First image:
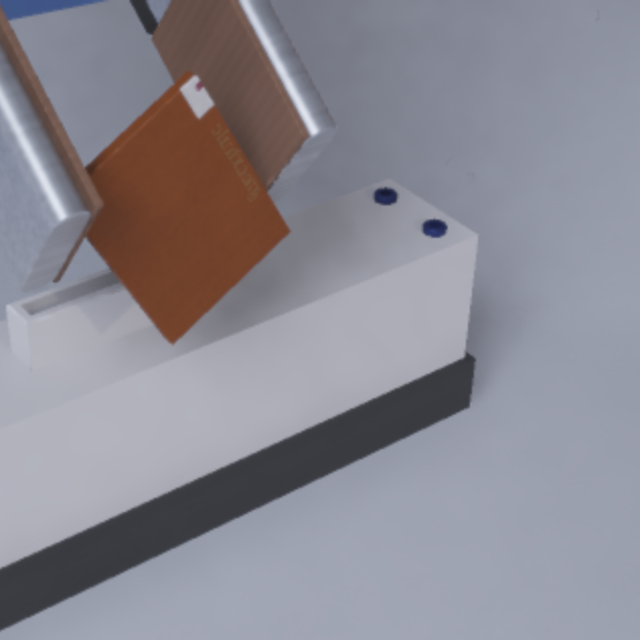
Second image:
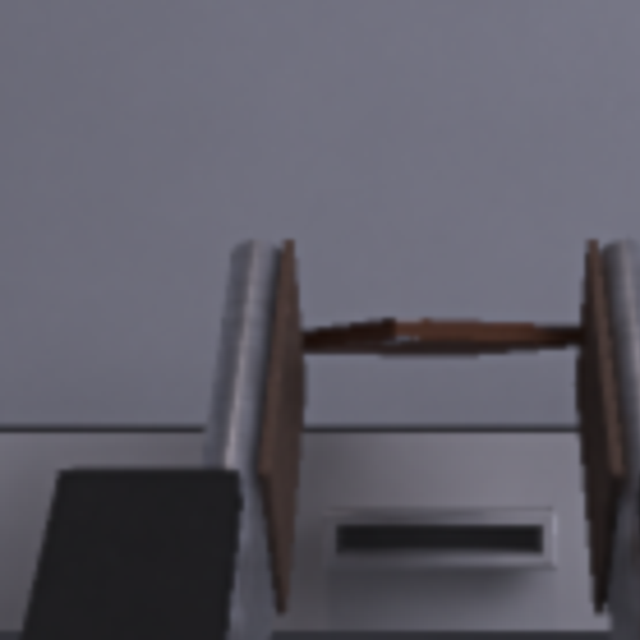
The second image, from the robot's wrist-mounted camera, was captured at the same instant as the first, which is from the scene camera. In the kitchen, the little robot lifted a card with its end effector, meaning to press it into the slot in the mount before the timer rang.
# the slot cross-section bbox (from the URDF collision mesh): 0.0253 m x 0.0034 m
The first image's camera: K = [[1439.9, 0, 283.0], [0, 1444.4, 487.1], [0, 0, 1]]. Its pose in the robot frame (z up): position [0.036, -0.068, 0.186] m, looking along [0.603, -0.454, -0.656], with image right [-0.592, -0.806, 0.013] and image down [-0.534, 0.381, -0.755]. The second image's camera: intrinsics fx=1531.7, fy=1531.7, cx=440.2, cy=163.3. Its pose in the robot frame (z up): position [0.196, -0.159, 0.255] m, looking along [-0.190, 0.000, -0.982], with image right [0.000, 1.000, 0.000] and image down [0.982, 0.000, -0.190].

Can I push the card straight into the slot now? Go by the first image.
Not yet. Swing the card's rear end 25° right and 15° away from the camera, pivoting on its leading end. Move the card 19.7 mm left and 14.9 mm away from the camera. Then push it straight in.
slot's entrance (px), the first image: x=97, y=284
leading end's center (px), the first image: x=228, y=285
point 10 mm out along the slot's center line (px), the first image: x=92, y=227
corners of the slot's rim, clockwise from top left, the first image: x=19, y=305, x=159, y=254, x=171, y=263, x=30, y=315
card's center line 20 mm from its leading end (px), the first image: x=166, y=196
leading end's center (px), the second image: x=363, y=346
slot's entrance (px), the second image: x=440, y=540
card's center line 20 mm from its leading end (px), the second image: x=443, y=338
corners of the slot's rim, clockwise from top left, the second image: x=336, y=525, x=543, y=525, x=544, y=554, x=336, y=554
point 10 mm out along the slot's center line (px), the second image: x=440, y=544
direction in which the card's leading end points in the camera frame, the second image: [-0.48, 0.15, 0.87]
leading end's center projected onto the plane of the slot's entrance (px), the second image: x=366, y=351
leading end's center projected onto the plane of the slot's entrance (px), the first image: x=229, y=333
